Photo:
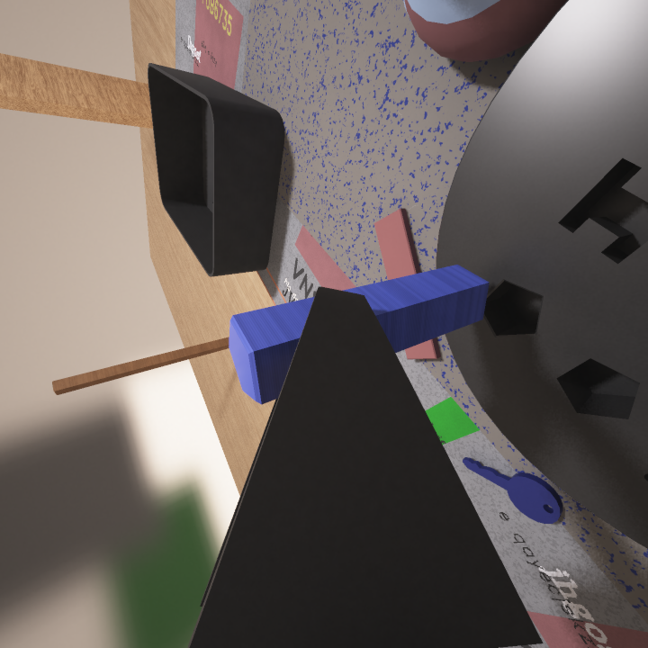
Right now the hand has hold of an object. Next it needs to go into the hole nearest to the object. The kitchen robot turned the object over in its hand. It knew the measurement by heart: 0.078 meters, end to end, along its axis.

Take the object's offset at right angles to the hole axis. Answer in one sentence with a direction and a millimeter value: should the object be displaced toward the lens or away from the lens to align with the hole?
It should be displaced 4.3 mm toward the lens.
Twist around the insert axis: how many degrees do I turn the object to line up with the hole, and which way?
4°, counterclockwise
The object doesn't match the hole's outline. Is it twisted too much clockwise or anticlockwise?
clockwise
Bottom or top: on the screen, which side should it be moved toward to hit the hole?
bottom
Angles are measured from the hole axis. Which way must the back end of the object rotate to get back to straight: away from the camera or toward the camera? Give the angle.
Toward the camera, 6°
